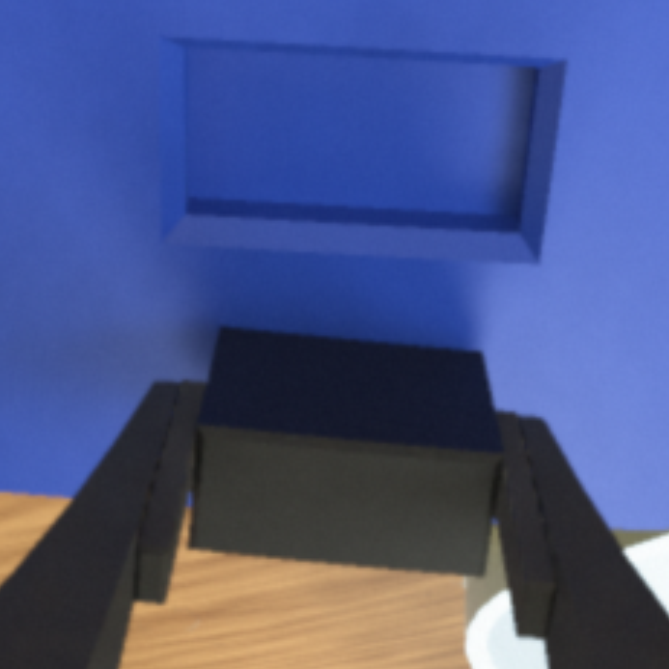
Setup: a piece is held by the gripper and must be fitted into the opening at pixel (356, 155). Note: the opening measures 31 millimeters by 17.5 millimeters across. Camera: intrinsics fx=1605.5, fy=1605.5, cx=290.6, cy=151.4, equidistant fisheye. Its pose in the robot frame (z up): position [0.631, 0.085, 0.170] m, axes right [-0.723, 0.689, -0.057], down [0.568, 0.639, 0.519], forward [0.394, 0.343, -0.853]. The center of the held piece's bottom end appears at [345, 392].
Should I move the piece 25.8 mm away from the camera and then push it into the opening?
No. That move goes the wrong way. Tilt the piece's rear end 17.4° away from the camera, pivoting on its leading end. Roll it 2.7° counterclockwise, as seen from its rear end. Move the piece 25.8 mm towards the camera. Then slide it straight in.
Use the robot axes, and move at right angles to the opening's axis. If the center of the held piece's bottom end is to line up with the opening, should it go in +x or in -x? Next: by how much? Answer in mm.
-x, 18.1 mm
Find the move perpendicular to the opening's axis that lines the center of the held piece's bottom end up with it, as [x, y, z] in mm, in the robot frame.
[-18.1, -18.4, 0.0]
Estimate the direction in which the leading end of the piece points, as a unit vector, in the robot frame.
[0.22, 0.21, -0.95]
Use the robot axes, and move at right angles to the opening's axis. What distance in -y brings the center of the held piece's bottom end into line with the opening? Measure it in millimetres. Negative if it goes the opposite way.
18.4
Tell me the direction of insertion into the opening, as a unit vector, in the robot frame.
[0.00, 0.00, -1.00]
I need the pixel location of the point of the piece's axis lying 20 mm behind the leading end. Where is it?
[344, 481]
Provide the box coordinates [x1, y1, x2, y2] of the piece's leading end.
[219, 330, 474, 451]
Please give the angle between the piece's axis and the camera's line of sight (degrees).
22.5°
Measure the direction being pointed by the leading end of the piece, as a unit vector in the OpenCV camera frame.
[0.04, -0.24, 0.97]
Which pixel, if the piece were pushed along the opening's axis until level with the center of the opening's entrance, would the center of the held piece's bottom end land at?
[346, 380]
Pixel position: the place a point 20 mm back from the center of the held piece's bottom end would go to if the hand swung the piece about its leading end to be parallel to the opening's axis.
[338, 538]
